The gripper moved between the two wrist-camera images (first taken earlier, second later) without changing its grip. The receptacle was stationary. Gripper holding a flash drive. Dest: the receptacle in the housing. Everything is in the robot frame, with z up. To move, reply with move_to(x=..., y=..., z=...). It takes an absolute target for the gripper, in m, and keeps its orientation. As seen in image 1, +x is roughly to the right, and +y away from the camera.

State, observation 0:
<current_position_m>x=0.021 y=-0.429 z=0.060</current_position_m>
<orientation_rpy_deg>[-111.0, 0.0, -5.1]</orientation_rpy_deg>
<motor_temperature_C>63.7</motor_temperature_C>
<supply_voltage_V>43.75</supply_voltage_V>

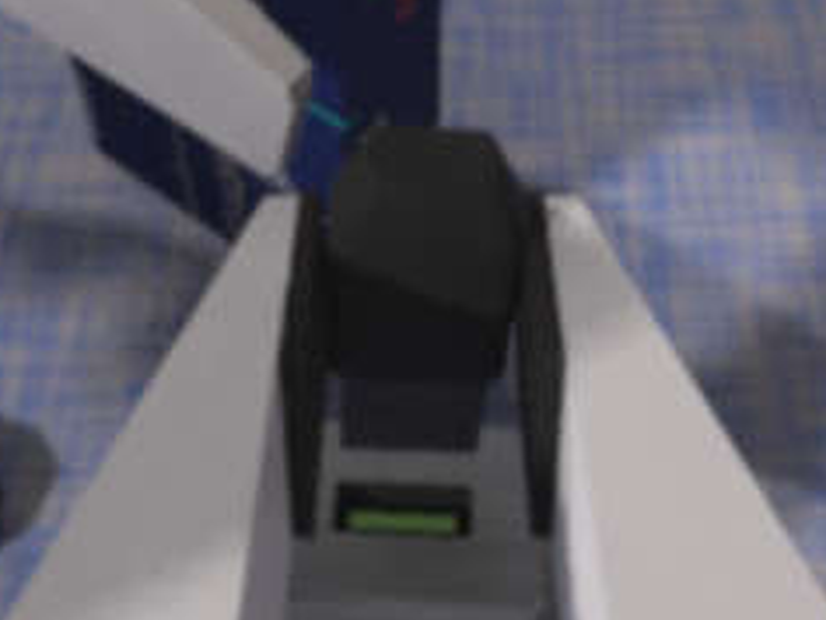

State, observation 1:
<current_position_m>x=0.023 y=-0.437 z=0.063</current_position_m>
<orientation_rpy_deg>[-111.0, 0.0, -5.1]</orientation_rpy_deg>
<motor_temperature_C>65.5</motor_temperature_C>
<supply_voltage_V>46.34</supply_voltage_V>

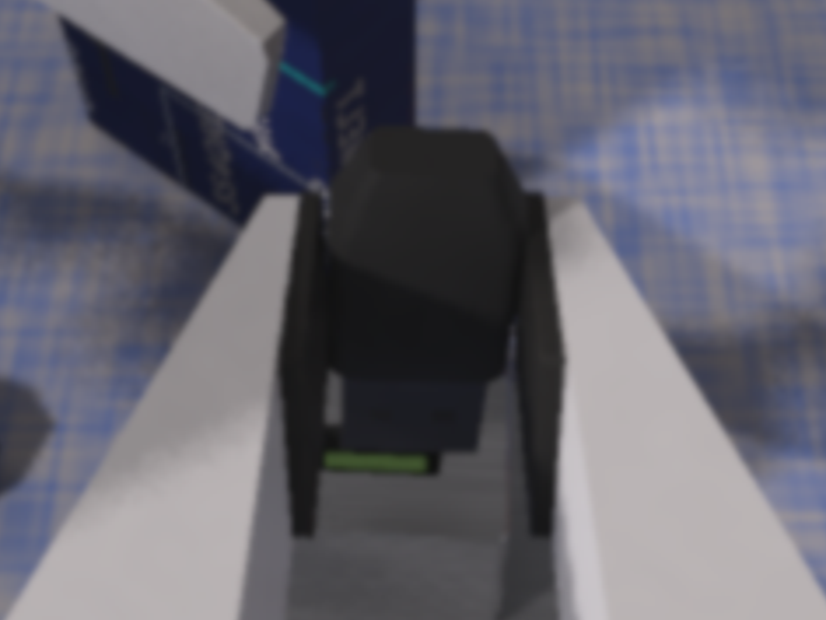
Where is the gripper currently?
x=0.023 y=-0.437 z=0.063

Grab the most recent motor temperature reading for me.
65.5 C

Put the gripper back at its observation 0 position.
move_to(x=0.021, y=-0.429, z=0.060)
